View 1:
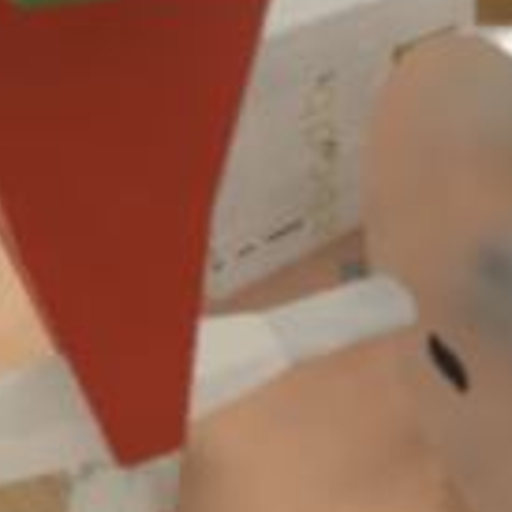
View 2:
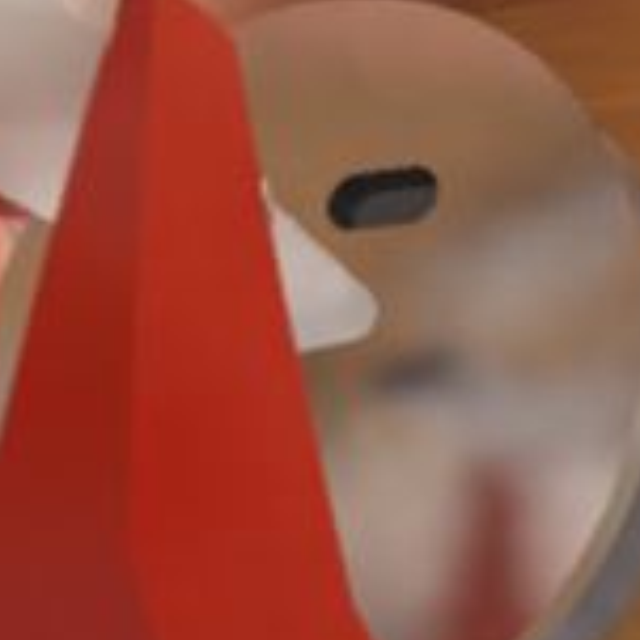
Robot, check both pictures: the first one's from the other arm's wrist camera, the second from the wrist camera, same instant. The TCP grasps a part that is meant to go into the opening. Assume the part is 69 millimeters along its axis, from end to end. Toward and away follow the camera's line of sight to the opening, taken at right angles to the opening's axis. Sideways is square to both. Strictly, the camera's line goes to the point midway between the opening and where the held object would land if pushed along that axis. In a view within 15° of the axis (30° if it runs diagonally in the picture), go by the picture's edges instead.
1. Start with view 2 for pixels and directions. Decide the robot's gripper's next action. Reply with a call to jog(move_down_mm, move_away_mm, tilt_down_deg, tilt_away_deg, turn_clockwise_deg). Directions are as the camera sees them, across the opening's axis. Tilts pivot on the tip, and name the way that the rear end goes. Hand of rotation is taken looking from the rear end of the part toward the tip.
jog(-12.1, 8.5, 6, 1, 11)
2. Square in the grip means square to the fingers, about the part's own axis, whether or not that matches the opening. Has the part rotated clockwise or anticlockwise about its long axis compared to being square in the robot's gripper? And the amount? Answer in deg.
anticlockwise, 6°
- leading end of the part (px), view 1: [400, 297]
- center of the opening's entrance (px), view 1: [447, 363]
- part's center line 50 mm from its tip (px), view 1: [24, 422]
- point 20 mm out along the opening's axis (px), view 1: [325, 407]
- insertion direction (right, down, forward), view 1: [0.84, -0.32, 0.45]
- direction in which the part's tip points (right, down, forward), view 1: [0.88, -0.33, 0.35]
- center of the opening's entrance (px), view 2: [381, 198]
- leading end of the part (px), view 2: [322, 323]
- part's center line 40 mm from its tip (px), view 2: [36, 75]
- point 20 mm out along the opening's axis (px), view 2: [263, 106]
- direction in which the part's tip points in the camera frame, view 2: [0.37, 0.54, 0.76]
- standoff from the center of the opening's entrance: 8.0 mm
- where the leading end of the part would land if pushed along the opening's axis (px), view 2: [369, 349]
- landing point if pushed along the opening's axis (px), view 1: [450, 281]
